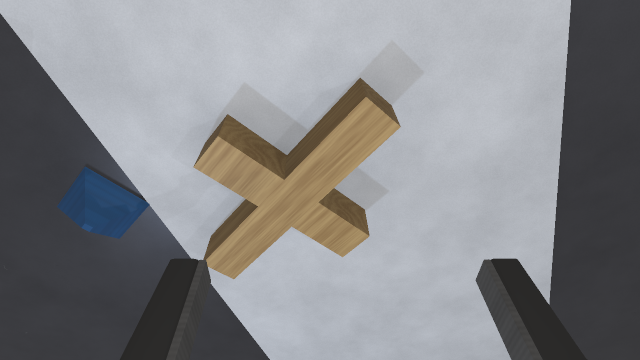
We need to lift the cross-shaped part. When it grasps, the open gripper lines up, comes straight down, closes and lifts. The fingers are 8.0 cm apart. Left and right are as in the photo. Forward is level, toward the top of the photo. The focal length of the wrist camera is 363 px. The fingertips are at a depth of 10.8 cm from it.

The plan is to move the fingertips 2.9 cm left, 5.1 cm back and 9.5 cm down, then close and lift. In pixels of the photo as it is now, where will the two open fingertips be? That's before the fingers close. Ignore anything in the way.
(213, 201) and (349, 201)

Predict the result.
The fingers miss it, and close on air.

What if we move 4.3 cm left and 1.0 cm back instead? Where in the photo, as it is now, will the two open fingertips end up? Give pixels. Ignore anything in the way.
(73, 292) and (333, 291)

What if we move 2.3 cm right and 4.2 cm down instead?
(292, 184) and (496, 184)

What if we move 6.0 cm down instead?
(241, 159) and (427, 160)

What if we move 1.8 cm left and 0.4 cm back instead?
(151, 279) and (416, 278)

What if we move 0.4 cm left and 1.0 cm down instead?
(203, 245) and (454, 245)
